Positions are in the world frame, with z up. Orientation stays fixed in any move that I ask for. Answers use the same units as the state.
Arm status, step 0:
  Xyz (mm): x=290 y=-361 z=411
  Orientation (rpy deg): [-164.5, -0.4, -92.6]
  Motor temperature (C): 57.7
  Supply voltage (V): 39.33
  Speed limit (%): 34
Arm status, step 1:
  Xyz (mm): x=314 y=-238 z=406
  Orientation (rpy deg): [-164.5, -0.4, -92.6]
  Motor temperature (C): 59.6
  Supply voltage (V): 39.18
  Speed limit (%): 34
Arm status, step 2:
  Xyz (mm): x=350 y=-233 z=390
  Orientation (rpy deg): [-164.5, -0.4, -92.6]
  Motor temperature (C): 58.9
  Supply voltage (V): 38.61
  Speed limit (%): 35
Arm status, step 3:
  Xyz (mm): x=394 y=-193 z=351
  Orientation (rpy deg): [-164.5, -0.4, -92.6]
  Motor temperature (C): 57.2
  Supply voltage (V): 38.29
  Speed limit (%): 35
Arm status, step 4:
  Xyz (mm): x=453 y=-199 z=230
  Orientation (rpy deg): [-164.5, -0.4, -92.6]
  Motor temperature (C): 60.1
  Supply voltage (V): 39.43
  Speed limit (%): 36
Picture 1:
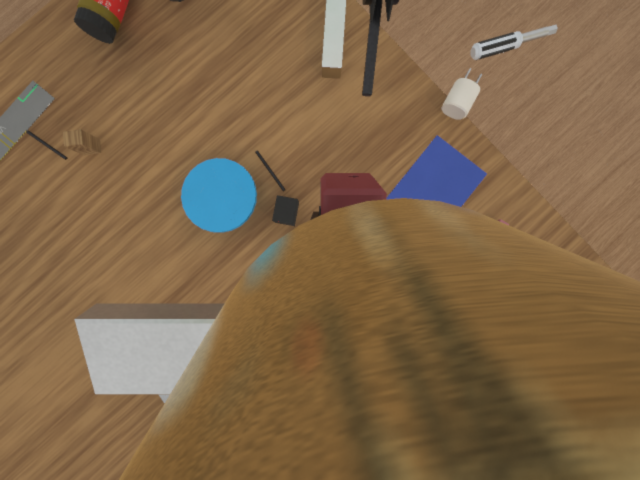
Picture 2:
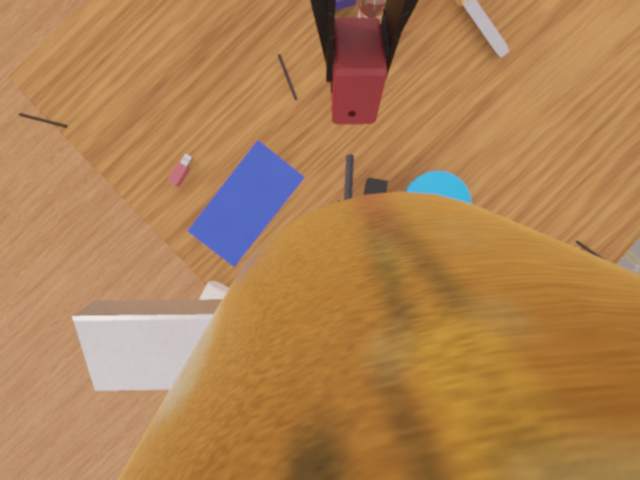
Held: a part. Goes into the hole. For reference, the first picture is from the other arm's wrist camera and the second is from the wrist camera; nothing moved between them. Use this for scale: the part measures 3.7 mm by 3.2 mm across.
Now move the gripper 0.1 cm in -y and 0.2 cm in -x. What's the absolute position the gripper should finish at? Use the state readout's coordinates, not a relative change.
x=451 y=-200 z=230

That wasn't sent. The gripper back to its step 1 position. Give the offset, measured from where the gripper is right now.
x=-139 y=-39 z=176
